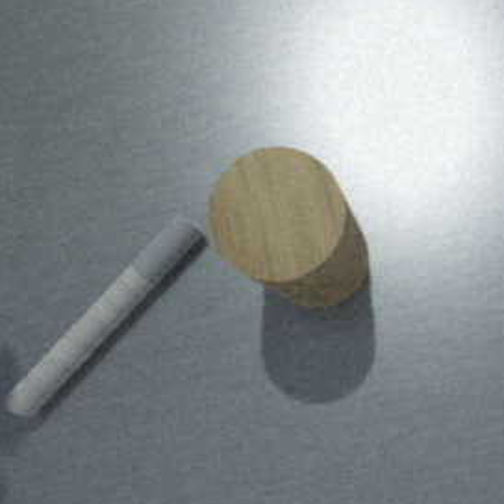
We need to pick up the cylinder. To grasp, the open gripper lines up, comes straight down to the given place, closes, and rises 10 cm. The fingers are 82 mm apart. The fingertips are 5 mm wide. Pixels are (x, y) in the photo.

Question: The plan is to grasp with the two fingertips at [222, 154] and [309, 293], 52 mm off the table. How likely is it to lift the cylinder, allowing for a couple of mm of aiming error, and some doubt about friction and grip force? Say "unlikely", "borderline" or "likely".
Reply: likely
